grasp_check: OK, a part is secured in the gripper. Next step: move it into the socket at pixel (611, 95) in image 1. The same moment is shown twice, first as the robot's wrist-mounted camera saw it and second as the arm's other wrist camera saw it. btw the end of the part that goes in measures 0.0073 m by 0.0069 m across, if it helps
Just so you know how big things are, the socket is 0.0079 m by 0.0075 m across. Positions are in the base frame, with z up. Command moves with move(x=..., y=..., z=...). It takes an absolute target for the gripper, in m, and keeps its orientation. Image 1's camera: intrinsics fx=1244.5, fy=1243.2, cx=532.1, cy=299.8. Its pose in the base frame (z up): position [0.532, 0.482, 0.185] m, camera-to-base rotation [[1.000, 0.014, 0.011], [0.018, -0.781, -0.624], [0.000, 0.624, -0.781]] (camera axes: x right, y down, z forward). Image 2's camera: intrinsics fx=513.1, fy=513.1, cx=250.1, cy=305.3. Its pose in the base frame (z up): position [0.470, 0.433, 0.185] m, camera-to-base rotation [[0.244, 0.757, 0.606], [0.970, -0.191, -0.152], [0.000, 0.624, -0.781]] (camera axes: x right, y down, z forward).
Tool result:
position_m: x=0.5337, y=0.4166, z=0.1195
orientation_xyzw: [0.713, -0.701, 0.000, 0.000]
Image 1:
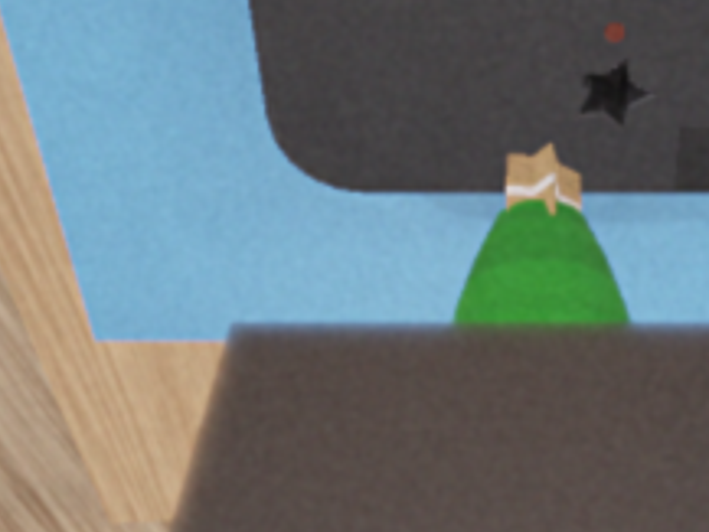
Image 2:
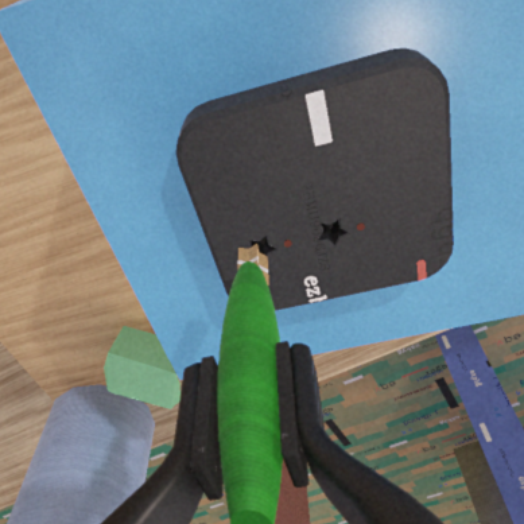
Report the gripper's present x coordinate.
0.5337
